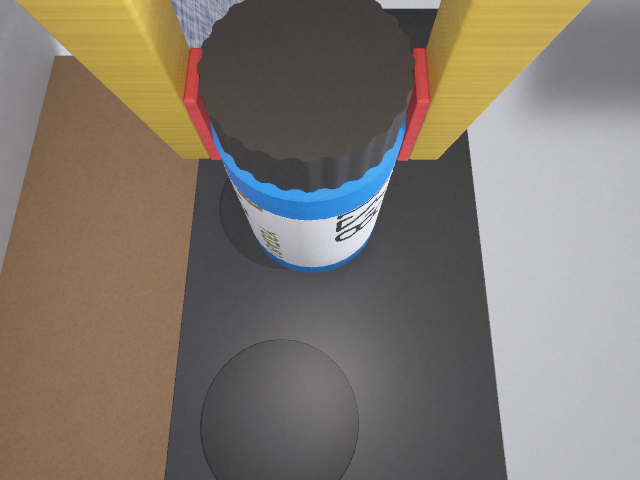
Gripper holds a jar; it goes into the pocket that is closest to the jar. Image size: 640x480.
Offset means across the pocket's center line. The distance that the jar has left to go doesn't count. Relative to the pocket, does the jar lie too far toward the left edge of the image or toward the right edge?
It lies too far toward the right edge.
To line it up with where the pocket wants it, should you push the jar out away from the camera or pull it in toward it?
Push out
